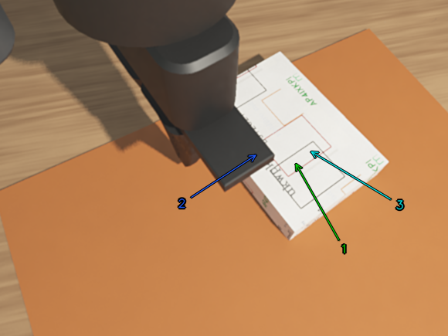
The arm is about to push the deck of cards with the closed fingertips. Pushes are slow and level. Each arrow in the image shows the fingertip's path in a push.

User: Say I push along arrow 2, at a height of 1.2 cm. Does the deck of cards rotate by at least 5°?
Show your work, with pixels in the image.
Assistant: The push goes from [191, 197] to [255, 155].
In the image, it goes mostly right.
The center of mass is at [284, 138].
The push's line passes through the center of mass.
Pushing right, through the center of mass, slides it with almost no turn.
Answer: No.
